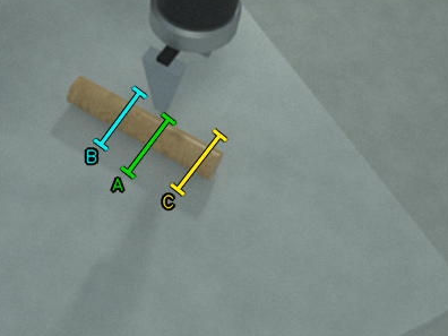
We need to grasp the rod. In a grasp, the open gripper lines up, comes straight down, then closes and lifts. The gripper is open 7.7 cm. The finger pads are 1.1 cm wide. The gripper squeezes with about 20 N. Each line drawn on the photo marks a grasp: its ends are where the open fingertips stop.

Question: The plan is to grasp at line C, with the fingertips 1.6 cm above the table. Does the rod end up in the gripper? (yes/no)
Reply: yes
